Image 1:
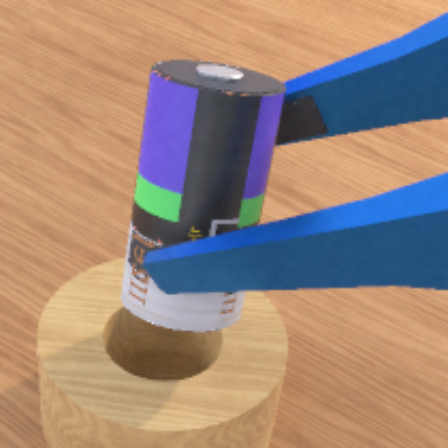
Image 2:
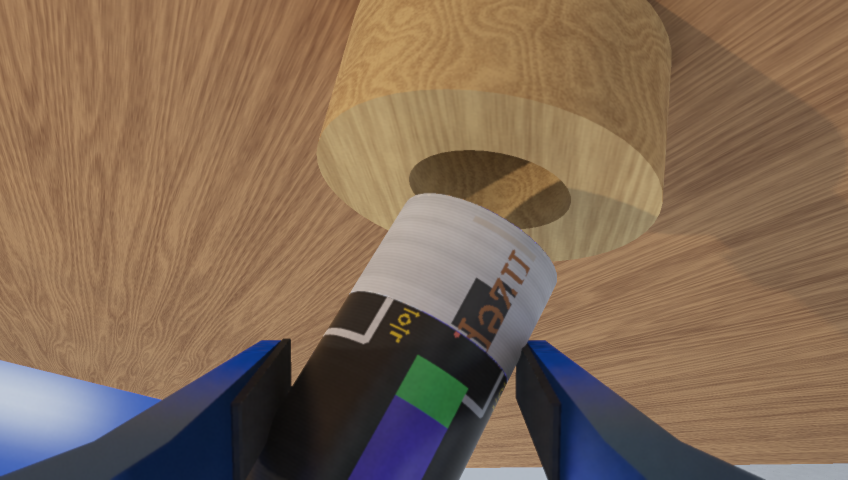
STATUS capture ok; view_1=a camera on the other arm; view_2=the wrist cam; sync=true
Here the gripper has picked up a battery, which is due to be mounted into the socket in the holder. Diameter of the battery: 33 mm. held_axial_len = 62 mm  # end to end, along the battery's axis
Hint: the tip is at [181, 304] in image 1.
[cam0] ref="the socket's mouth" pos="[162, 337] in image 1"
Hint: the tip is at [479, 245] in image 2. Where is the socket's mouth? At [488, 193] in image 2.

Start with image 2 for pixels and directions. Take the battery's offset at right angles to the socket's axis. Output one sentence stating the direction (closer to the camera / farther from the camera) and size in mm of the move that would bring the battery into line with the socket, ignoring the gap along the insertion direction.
Move it 4.3 mm farther from the camera.

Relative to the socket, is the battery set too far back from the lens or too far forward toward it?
Too far forward toward the lens, 4.3 mm.

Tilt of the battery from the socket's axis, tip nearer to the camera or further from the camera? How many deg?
further, 1 deg

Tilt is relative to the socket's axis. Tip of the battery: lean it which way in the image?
Left

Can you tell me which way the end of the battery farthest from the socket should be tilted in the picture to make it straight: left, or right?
Right
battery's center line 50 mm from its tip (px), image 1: [211, 121]
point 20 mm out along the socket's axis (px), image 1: [166, 283]
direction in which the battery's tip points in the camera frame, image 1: [-0.13, 0.86, 0.48]
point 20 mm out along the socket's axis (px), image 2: [473, 282]
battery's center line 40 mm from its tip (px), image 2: [376, 430]
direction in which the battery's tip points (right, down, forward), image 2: [0.48, -0.80, 0.36]
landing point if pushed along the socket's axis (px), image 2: [489, 183]
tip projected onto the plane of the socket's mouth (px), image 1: [177, 340]
